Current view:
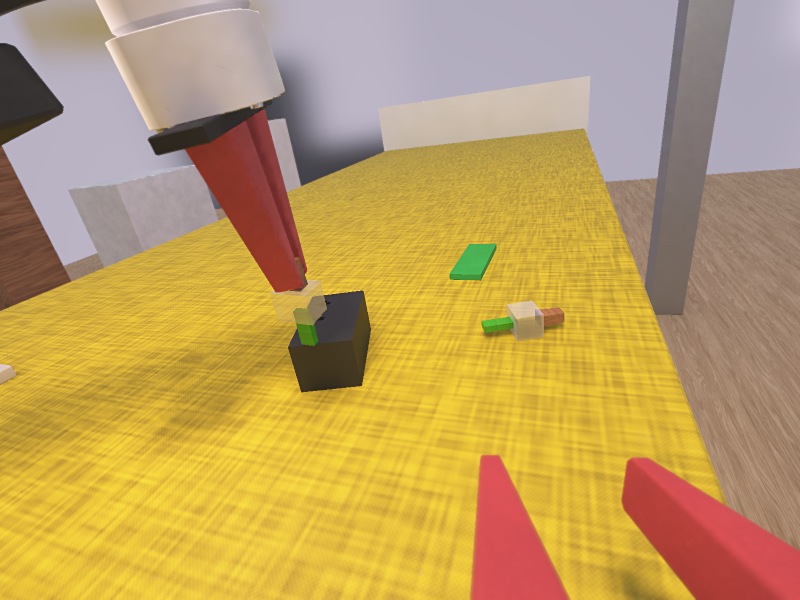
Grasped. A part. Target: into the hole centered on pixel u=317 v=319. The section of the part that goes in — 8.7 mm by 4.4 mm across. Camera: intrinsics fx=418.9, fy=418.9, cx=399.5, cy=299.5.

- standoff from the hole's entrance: 0.5 mm
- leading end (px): [310, 343]
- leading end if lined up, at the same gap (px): [317, 318]
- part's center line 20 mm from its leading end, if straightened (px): [301, 312]

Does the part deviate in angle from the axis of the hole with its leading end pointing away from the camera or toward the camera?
away
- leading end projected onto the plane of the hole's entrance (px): [310, 343]

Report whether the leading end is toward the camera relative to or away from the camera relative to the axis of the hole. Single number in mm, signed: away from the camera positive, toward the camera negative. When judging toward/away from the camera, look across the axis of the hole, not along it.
-30.1
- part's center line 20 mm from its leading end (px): [302, 314]

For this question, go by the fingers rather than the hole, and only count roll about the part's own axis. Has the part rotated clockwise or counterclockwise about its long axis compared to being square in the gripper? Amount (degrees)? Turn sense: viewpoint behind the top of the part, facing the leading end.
Can't tell exactly from this view: somewhere between 42° clockwise and 11° clockwise. A closer look or another angle would help.

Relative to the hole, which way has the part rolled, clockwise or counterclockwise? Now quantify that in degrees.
Unclear from this view: somewhere between 22° clockwise and 9° counterclockwise. A closer look or another angle would help.
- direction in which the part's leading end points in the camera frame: [0.10, 0.86, 0.50]
